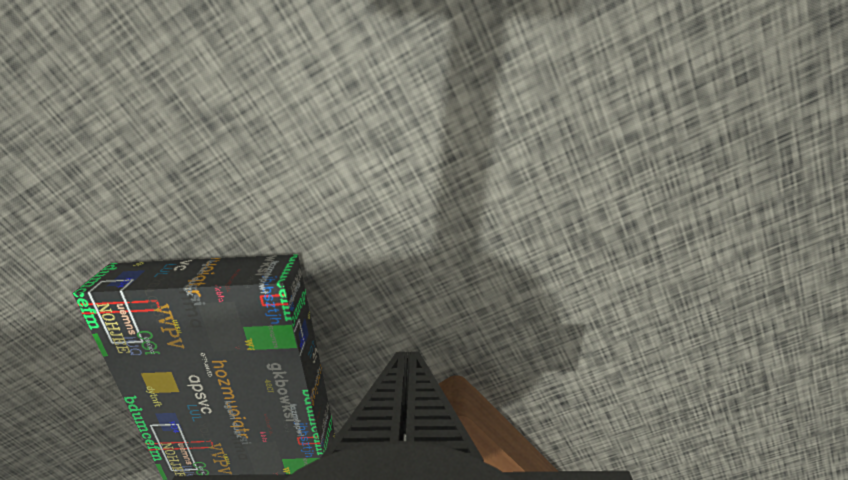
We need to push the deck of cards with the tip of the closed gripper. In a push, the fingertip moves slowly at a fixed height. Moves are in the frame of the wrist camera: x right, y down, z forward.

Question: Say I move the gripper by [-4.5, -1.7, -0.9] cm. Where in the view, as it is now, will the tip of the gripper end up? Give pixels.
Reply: [272, 322]

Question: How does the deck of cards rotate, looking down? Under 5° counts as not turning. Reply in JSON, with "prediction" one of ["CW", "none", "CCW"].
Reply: {"prediction": "CCW"}
